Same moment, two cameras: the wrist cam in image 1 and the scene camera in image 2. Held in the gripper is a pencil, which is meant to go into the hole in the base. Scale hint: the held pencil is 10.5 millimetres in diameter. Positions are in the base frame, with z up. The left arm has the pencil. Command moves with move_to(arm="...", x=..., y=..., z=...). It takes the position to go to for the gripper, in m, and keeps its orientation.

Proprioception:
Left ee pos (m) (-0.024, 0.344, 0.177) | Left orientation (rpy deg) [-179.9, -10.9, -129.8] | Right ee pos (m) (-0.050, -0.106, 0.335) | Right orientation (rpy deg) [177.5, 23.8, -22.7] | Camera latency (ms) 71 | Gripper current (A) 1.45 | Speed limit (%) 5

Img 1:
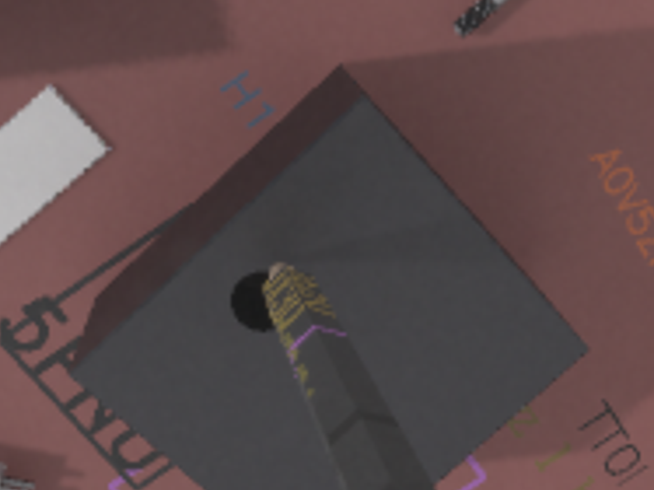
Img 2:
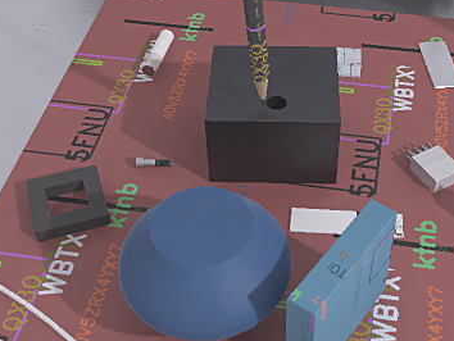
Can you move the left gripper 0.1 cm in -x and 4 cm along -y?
move_to(arm="left", x=-0.025, y=0.304, z=0.177)
